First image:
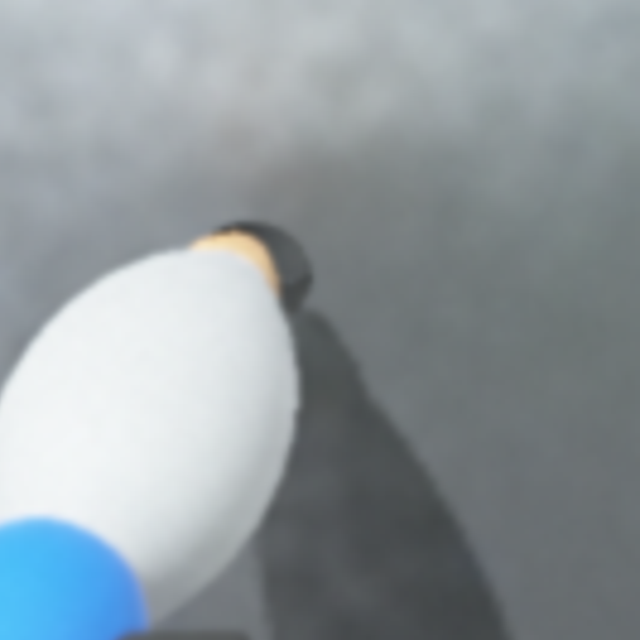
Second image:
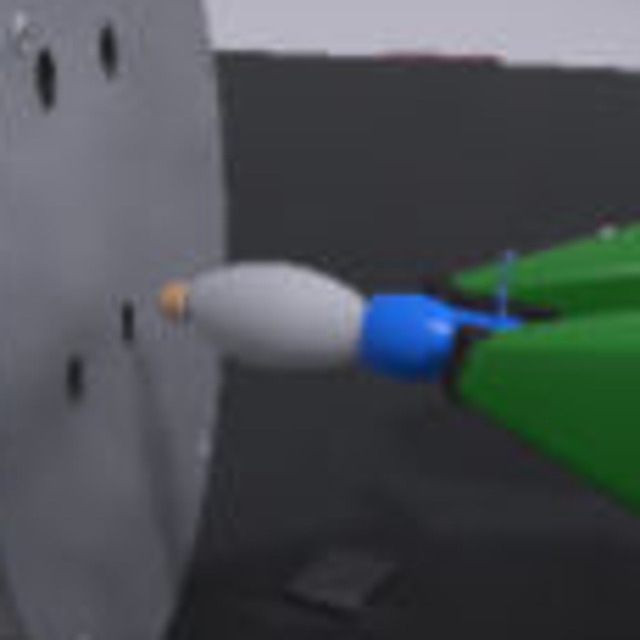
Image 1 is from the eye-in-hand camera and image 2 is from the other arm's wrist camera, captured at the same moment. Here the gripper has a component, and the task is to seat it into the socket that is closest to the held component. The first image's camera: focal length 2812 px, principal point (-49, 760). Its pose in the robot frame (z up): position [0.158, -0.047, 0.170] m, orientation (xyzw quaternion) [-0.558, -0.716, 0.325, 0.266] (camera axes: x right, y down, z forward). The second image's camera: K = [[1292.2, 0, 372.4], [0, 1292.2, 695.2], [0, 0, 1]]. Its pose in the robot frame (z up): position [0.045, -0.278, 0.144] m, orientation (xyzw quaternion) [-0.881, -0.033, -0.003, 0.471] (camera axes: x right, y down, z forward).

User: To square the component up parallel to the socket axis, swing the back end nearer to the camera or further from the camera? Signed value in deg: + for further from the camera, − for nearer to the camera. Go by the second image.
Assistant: 2
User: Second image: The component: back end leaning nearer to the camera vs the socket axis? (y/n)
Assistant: yes
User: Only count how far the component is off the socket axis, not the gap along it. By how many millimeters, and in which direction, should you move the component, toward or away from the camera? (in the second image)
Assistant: 1.3 mm away from the camera
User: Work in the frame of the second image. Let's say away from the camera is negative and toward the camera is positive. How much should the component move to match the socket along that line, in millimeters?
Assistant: -1.3 mm
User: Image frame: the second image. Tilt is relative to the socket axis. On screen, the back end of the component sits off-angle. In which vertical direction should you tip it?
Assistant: Up
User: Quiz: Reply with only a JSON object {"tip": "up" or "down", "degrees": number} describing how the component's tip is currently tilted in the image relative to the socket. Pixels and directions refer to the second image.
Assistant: {"tip": "up", "degrees": 4}
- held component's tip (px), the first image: (238, 263)
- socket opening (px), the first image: (254, 273)
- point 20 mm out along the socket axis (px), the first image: (180, 433)
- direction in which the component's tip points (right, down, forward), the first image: [0.36, -0.64, 0.68]
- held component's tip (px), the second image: (163, 300)
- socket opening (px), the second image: (127, 323)
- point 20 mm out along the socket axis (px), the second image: (244, 332)
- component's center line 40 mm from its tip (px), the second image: (399, 336)
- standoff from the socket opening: 6.4 mm
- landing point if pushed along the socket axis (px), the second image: (126, 297)
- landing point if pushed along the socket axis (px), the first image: (261, 215)
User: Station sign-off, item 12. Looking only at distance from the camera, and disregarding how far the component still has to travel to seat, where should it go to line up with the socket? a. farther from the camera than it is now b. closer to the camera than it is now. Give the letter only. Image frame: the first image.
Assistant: a
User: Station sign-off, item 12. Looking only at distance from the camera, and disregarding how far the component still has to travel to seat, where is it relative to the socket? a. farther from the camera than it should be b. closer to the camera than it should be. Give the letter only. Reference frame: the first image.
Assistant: b
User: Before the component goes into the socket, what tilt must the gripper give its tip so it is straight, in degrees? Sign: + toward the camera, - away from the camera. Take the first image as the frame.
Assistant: -4°
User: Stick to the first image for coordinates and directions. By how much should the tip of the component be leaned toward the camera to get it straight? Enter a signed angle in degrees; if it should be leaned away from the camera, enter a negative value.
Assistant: -4°
